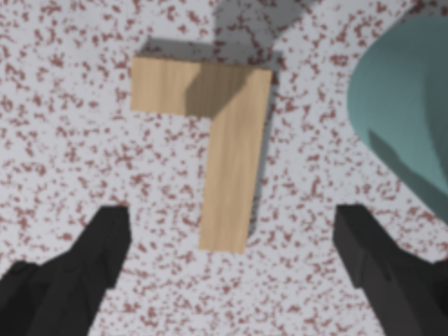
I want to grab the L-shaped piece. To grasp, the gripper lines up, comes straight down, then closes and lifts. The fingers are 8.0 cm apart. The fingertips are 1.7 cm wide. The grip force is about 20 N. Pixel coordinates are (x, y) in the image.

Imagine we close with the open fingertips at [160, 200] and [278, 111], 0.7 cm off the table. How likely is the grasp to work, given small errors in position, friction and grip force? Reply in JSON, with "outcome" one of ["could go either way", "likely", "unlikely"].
{"outcome": "could go either way"}
